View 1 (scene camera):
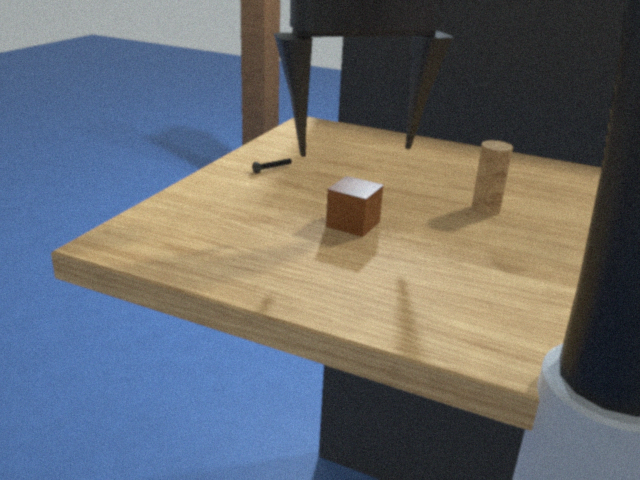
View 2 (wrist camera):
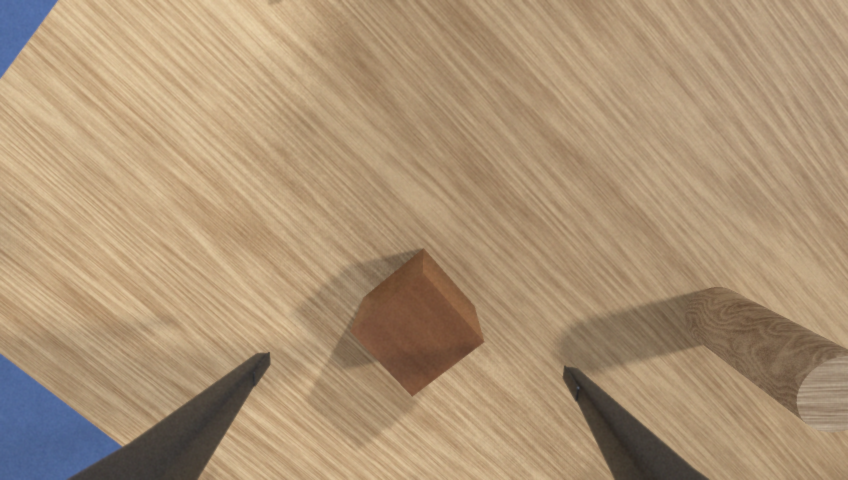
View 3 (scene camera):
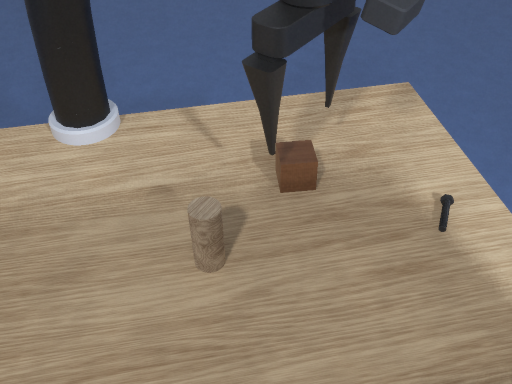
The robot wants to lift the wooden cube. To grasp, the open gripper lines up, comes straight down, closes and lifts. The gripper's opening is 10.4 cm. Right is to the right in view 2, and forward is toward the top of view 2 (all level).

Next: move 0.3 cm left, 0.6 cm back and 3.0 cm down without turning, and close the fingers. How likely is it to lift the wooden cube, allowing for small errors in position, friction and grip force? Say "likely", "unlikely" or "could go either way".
unlikely
